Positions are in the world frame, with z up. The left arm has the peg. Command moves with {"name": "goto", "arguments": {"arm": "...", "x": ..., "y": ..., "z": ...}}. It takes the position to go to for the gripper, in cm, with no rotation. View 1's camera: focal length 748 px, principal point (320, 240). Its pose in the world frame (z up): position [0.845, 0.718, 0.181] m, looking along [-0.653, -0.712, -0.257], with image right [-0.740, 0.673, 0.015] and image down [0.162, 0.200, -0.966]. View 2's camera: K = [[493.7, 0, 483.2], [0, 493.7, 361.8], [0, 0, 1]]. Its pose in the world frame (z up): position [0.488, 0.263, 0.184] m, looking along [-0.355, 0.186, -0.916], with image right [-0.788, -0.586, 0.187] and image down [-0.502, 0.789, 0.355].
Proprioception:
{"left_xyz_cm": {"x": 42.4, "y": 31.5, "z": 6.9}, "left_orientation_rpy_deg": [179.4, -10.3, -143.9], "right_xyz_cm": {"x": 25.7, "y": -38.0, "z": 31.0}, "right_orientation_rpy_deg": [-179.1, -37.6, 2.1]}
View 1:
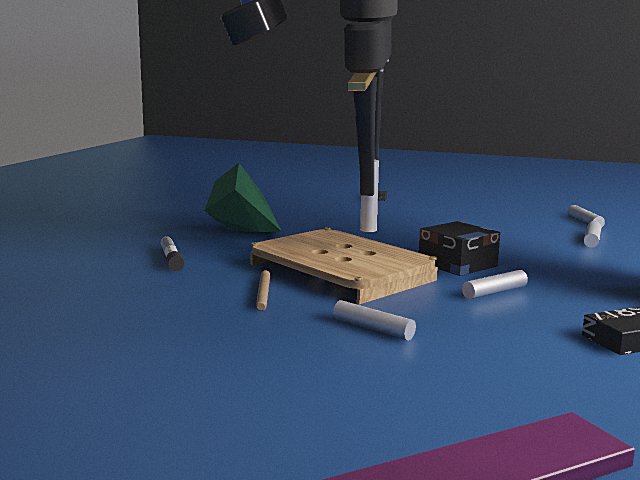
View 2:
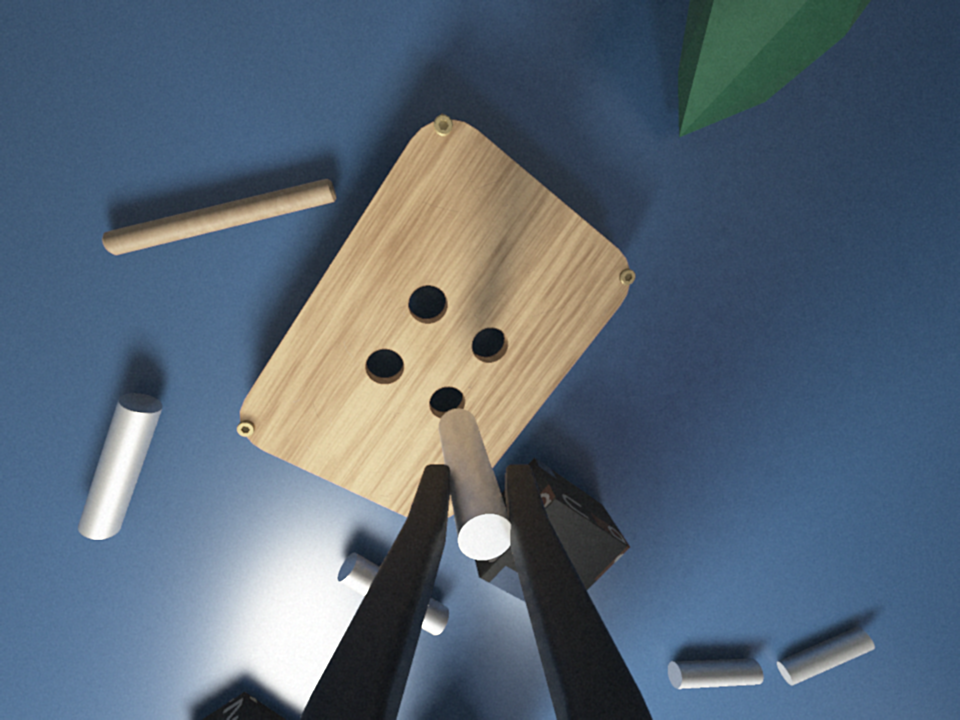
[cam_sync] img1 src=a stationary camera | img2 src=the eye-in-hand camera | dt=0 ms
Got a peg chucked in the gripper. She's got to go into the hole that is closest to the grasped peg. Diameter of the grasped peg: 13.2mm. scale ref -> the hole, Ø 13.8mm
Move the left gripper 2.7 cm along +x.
{"name": "goto", "arguments": {"arm": "left", "x": 45.1, "y": 31.5, "z": 6.9}}
